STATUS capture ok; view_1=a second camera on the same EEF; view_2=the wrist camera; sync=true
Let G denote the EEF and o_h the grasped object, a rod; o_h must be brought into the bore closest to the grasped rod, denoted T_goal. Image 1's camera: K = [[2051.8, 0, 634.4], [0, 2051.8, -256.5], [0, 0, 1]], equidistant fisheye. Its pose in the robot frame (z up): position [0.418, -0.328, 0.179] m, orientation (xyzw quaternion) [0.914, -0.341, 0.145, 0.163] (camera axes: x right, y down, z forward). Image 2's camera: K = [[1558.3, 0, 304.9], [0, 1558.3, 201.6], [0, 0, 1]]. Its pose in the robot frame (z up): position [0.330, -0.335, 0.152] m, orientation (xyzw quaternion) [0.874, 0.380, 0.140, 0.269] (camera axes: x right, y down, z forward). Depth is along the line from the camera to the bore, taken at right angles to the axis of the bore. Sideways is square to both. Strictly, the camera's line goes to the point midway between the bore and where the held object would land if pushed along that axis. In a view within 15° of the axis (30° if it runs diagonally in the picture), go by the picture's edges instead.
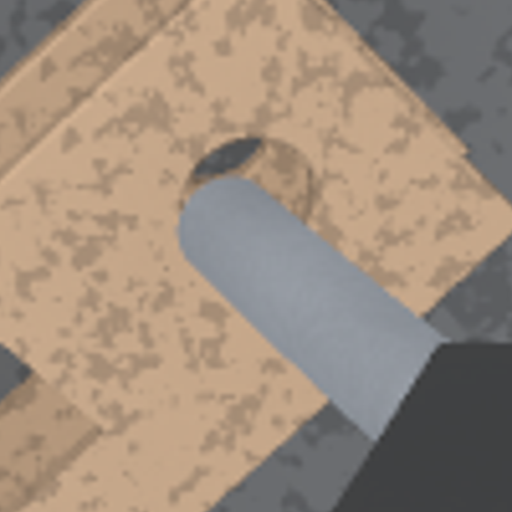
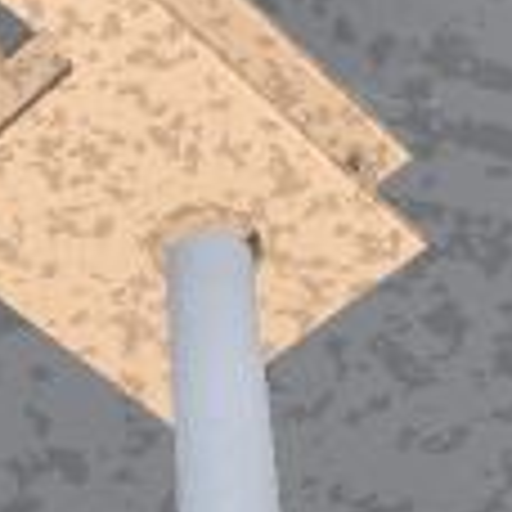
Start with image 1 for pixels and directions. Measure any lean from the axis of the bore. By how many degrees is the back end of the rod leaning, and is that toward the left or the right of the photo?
11°, toward the right.
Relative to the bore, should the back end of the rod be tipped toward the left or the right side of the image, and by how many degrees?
Toward the left side, 11 degrees
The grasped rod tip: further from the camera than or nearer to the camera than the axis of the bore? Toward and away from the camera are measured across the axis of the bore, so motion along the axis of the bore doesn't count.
Nearer
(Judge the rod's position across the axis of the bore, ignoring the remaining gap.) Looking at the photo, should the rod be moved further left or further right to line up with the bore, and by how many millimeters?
Further right, 2.8 mm
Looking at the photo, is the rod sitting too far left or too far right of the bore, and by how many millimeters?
Too far left, 2.8 mm
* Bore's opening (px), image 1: (251, 203)
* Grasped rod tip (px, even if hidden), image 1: (221, 221)
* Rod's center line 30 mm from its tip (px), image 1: (388, 370)
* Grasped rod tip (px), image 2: (208, 252)
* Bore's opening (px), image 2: (204, 252)
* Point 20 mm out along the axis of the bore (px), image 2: (201, 389)
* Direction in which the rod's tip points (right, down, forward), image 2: [-0.10, -0.71, 0.70]
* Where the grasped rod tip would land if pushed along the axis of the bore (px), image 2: (209, 224)
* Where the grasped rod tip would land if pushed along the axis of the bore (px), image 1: (210, 199)
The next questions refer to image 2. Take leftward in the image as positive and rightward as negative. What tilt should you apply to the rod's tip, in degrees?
-4°
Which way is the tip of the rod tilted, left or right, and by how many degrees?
Left, 4 degrees
